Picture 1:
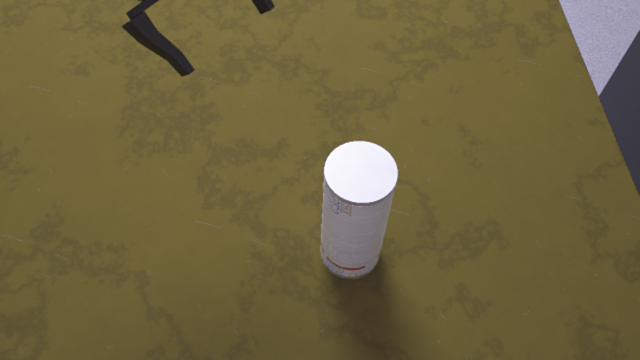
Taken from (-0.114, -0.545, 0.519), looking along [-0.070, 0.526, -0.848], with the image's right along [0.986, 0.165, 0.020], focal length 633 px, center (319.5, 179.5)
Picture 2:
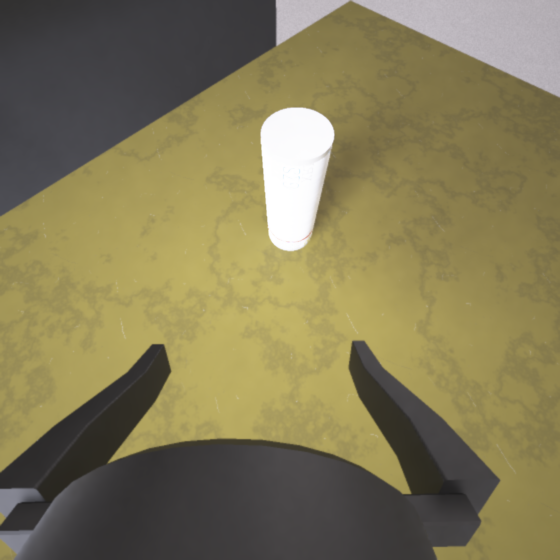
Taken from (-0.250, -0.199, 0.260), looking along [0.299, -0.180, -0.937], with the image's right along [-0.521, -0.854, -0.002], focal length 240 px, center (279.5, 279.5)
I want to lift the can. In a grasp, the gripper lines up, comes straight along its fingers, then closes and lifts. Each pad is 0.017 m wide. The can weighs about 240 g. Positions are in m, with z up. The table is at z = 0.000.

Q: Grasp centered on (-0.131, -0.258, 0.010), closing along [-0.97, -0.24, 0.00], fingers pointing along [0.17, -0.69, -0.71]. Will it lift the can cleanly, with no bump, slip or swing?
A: No.
